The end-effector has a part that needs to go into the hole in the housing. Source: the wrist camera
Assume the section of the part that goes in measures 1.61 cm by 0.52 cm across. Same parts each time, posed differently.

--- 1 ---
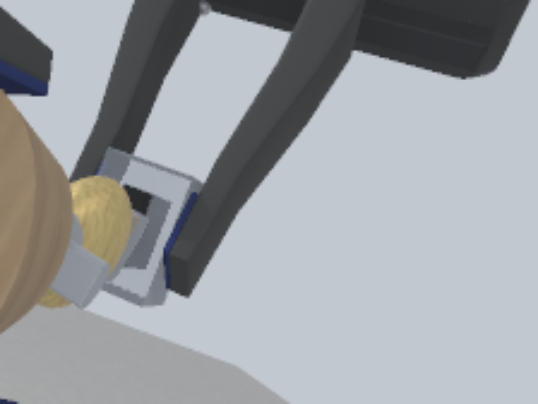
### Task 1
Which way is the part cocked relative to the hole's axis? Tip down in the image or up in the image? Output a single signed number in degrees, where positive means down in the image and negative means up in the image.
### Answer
-2
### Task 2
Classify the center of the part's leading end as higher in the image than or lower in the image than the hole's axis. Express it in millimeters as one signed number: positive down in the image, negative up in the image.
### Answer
+5
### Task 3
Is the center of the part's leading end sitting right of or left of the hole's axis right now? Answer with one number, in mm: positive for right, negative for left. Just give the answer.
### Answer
+1
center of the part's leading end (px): [127, 244]

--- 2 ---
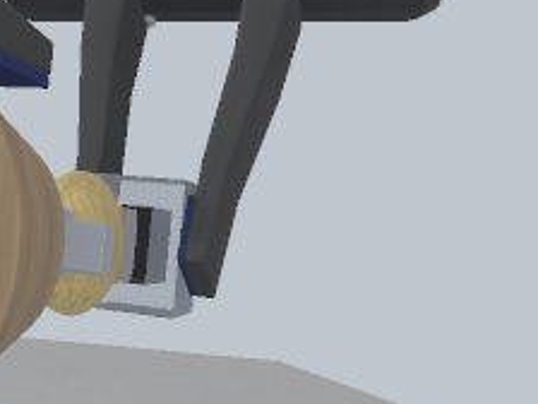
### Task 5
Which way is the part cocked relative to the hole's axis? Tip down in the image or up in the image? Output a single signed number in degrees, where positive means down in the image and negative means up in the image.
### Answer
0
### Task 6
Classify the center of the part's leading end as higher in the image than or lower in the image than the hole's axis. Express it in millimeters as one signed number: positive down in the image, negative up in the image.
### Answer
0
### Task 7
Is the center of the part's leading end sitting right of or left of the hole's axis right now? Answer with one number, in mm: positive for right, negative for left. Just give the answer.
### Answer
0
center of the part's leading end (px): [127, 244]

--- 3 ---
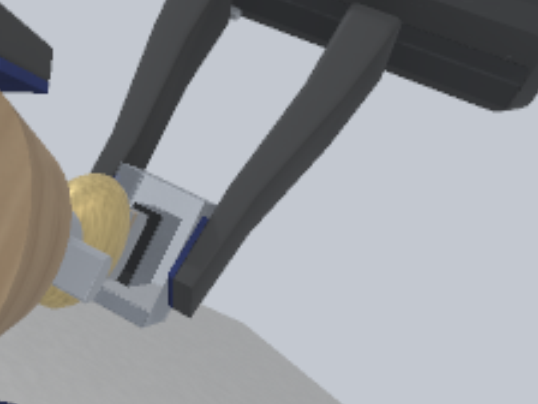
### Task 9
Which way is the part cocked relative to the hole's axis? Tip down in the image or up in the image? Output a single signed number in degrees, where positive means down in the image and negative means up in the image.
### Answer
0
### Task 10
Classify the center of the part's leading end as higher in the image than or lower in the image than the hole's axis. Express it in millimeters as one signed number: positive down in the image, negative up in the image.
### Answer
-1
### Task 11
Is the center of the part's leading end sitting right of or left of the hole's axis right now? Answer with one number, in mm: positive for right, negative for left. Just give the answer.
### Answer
0
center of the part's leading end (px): [128, 242]

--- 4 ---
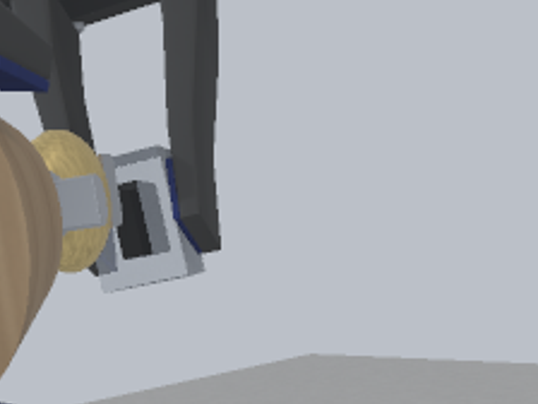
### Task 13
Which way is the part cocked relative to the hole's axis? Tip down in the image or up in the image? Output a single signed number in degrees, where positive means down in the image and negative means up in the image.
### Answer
-5
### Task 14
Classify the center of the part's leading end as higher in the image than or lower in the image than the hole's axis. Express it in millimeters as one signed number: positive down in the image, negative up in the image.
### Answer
-7
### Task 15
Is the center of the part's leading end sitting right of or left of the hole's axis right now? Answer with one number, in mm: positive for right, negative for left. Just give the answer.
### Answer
-2
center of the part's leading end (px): [110, 188]

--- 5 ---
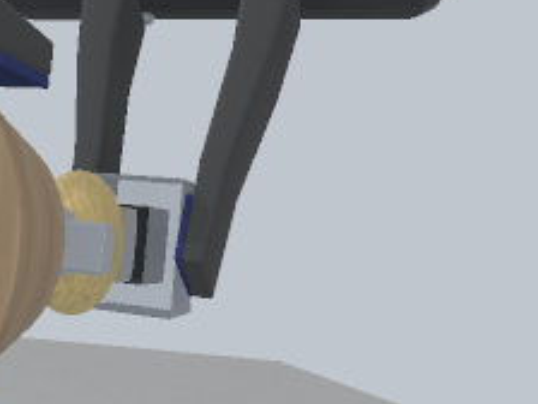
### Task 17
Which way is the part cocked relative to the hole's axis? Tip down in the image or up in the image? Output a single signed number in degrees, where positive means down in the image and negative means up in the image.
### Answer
0
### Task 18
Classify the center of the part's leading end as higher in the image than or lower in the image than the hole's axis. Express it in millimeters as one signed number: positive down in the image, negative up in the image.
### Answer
0
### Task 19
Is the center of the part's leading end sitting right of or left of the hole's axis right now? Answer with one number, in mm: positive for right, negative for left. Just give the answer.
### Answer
0
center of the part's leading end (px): [127, 244]

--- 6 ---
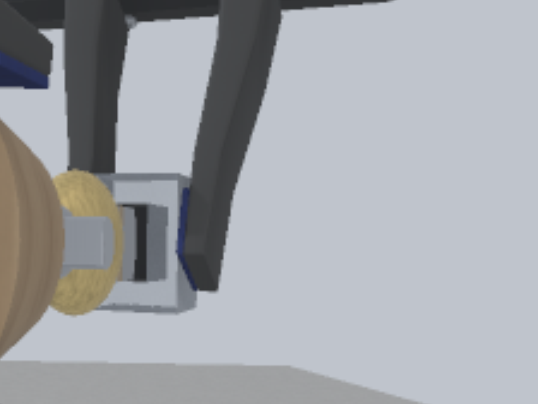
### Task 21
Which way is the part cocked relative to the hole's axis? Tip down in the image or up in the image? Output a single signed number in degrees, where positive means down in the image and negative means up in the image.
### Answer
0
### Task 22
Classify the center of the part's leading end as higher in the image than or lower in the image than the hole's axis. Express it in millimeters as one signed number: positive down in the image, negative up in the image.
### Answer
0
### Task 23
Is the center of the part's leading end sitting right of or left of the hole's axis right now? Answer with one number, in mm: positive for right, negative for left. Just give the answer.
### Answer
0
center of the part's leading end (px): [127, 244]

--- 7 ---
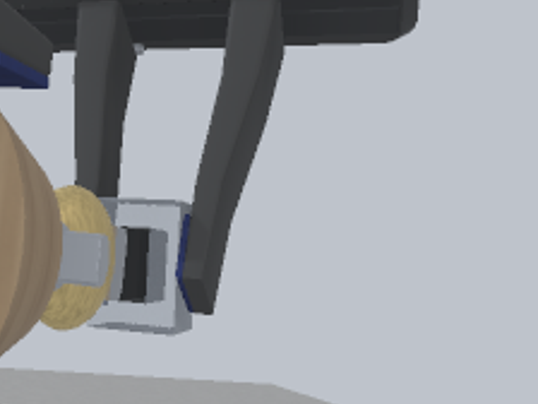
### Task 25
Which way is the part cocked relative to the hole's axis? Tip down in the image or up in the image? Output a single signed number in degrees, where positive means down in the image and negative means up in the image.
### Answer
+1
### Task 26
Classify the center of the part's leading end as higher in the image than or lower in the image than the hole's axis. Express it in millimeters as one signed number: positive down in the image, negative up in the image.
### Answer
0
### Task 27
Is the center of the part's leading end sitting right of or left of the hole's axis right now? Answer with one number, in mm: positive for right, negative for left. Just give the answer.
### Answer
-1
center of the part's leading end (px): [117, 264]

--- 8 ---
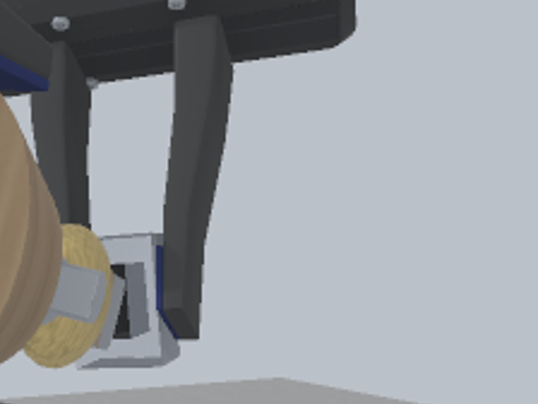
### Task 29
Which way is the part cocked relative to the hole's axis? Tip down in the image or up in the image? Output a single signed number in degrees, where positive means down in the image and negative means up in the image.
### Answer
+9
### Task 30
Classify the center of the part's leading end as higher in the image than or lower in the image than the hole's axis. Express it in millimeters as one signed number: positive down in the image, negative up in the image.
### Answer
+2
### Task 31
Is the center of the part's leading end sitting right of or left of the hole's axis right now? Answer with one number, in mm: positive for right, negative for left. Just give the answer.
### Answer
+3
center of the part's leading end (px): [110, 314]
